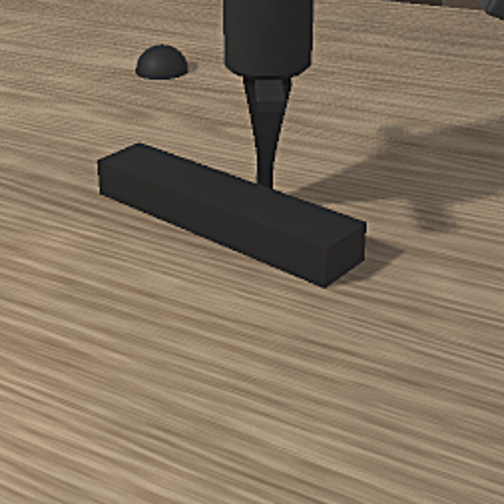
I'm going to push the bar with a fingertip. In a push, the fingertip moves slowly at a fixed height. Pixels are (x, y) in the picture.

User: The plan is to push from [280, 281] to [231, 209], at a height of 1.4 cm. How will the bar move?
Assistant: It slides, and turns counterclockwise by about 15° (seen from above).
